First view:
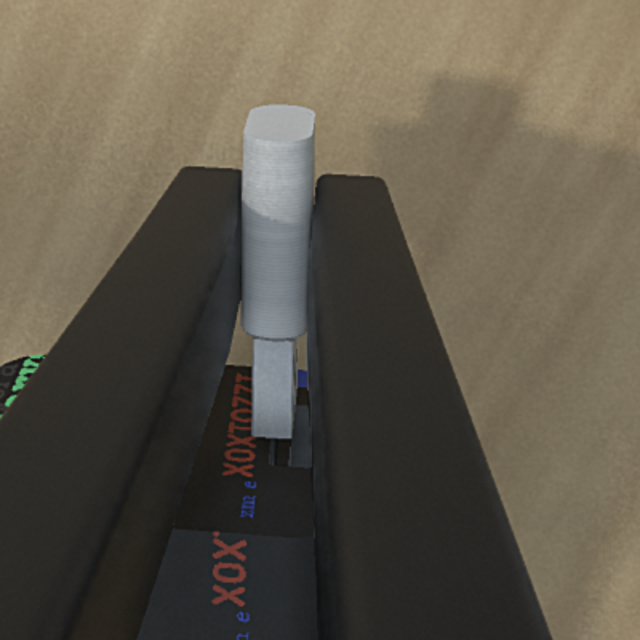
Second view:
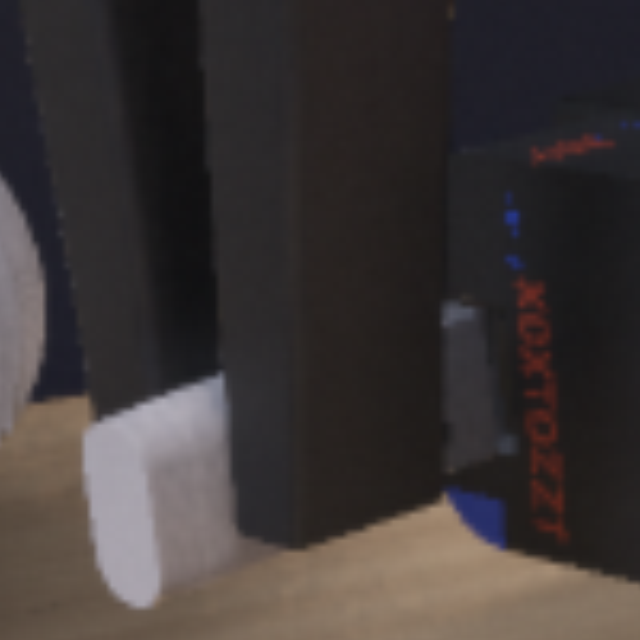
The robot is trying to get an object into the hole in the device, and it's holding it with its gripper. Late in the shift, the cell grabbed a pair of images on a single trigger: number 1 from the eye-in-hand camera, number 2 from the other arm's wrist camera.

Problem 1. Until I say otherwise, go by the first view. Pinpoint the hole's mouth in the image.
[292, 434]
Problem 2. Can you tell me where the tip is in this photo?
[275, 412]
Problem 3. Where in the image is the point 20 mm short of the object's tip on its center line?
[278, 247]
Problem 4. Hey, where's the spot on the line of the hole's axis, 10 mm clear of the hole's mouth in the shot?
[295, 357]
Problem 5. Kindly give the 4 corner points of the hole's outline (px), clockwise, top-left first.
[273, 403], [314, 406], [313, 468], [268, 465]
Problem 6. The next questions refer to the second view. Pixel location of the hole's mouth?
[489, 377]
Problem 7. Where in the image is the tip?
[472, 377]
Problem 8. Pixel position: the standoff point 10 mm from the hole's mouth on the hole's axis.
[393, 407]
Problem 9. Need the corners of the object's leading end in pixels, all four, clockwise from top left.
[445, 301], [484, 309], [500, 453], [461, 444]
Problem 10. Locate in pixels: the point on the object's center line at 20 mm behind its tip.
[275, 455]
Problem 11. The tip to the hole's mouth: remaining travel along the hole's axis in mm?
3 mm
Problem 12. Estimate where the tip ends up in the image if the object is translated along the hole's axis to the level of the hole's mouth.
[506, 367]
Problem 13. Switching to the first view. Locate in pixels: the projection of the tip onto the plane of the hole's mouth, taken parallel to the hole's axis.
[274, 438]
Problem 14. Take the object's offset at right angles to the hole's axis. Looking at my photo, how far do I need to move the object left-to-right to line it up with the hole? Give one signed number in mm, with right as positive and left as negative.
+2 mm
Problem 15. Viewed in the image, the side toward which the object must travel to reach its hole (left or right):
Right
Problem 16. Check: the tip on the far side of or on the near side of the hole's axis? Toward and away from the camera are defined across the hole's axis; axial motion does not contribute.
near side
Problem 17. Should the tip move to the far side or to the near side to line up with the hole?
far side
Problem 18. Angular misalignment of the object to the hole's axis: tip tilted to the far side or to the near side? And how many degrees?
3° to the near side
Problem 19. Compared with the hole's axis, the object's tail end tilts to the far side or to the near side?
far side
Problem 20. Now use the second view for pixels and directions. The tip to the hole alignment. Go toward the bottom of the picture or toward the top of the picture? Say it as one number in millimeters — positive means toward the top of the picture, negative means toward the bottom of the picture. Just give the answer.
0
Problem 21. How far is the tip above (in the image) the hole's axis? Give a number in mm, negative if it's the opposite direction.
0
